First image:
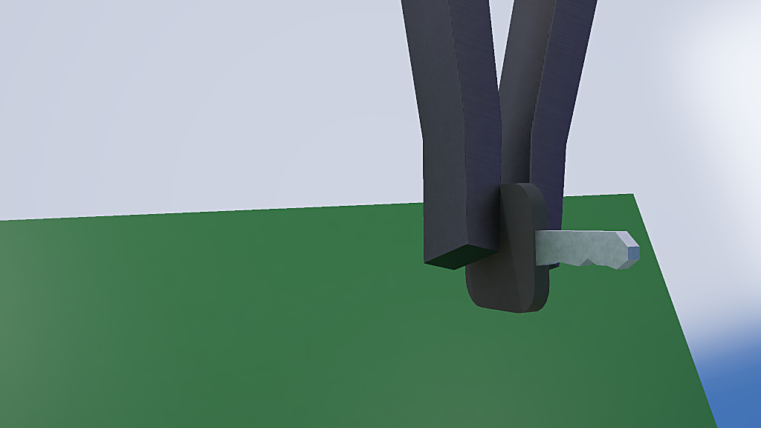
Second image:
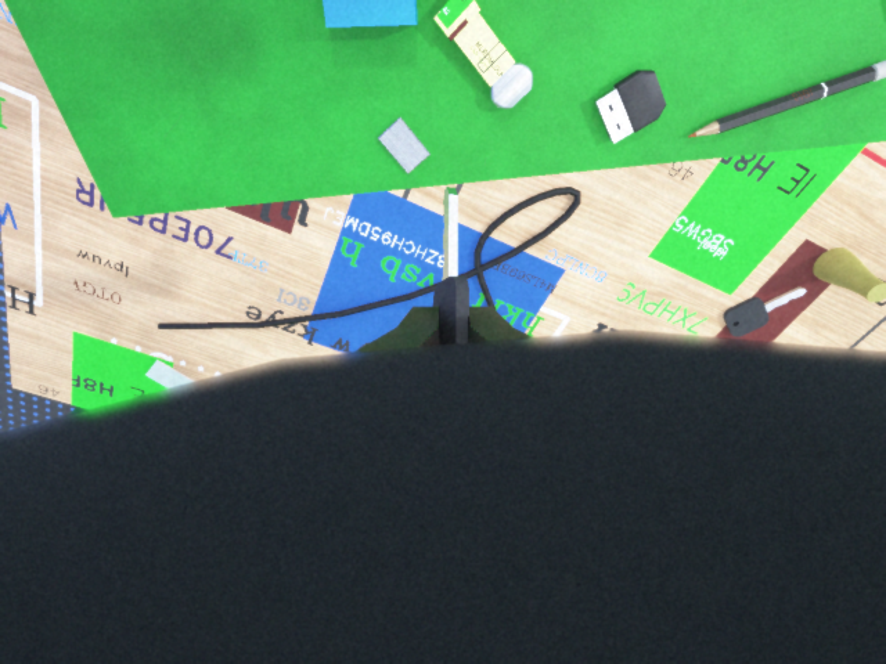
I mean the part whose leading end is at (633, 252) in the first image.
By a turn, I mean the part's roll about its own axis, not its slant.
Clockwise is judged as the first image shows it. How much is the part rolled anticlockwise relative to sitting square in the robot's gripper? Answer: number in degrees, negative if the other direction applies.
15
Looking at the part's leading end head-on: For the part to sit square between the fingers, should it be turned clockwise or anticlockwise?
clockwise
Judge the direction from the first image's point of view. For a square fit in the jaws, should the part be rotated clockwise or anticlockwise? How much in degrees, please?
15 degrees clockwise
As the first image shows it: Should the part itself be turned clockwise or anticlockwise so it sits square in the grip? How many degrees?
15 degrees clockwise
